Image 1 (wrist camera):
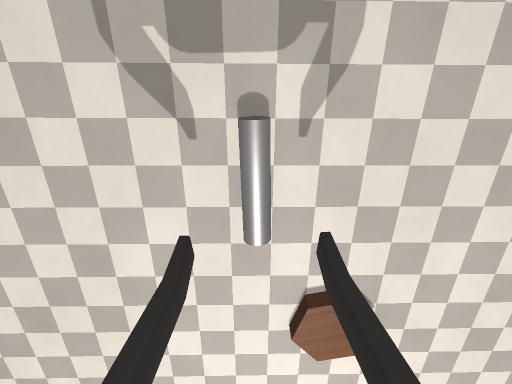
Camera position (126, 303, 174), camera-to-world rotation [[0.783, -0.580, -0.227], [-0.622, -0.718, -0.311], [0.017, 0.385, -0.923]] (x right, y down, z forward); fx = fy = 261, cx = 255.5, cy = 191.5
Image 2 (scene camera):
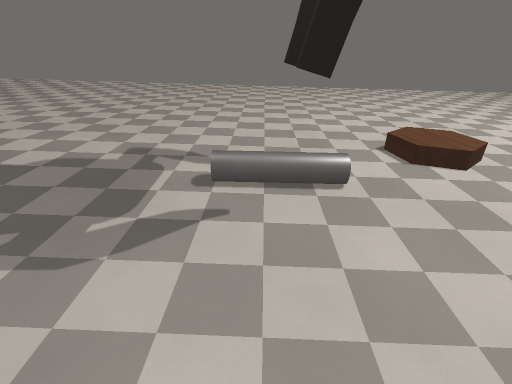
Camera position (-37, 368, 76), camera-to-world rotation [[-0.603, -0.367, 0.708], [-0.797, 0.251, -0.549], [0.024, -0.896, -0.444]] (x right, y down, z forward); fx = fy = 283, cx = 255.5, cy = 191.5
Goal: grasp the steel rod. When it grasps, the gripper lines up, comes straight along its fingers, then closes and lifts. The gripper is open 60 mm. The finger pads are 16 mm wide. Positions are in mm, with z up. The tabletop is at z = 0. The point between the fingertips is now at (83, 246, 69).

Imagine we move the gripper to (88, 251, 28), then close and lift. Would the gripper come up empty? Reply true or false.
true

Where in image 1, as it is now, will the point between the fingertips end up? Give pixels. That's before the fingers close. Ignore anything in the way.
(256, 196)

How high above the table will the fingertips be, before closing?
28 mm
